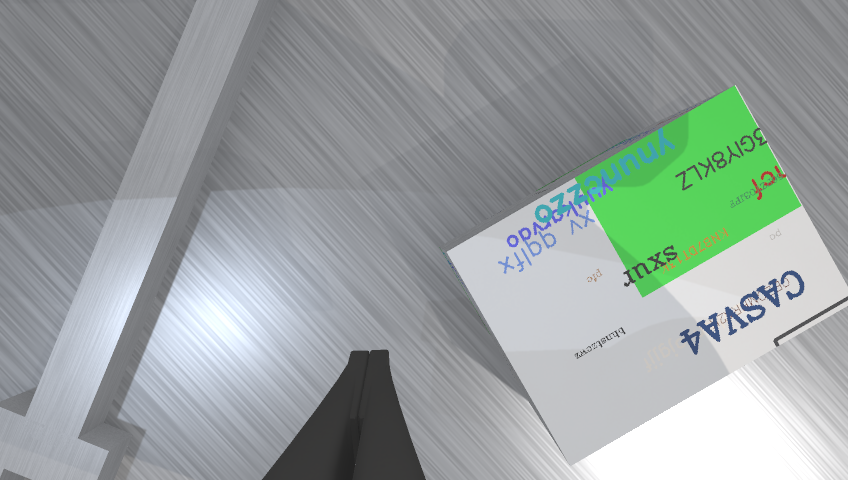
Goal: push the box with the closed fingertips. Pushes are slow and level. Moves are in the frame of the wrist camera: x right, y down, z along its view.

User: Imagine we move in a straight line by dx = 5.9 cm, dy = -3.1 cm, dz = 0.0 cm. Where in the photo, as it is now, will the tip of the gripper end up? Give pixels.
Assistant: (552, 276)

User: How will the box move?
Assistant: It slides, and turns clockwise by about 10° (seen from above).

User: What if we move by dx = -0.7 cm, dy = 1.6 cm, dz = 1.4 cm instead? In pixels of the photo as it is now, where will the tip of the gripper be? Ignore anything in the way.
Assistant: (356, 401)

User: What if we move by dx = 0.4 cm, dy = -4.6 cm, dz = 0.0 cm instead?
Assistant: (382, 227)

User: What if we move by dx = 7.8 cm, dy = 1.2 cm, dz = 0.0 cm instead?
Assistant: (612, 406)

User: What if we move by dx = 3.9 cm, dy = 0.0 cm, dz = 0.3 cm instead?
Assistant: (490, 367)

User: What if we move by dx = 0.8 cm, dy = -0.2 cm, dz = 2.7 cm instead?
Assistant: (400, 341)

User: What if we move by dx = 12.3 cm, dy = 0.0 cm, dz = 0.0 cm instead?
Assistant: (748, 370)
